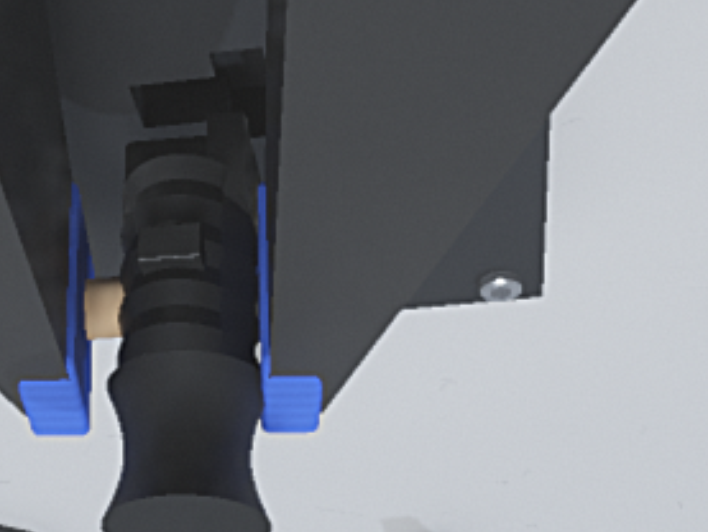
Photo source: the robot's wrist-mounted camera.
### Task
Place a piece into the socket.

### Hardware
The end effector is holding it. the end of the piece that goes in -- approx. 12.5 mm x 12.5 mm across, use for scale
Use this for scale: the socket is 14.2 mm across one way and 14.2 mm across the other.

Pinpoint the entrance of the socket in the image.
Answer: (204, 100)
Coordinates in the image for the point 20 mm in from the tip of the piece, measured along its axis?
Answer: (189, 328)
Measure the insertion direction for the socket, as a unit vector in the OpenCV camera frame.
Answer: [-0.02, -0.93, 0.37]
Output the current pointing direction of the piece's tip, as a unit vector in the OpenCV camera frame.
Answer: [-0.01, -0.93, 0.36]
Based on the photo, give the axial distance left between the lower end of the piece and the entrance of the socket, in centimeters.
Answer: 0.6
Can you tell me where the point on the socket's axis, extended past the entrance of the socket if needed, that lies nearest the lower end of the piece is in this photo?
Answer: (204, 151)
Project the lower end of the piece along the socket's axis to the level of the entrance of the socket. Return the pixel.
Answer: (192, 100)
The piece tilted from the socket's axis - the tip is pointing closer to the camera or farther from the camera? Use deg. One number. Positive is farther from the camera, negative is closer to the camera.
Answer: 0
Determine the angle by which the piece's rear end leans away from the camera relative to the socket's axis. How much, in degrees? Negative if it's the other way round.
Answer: 0
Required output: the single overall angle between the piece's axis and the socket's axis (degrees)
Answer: 1
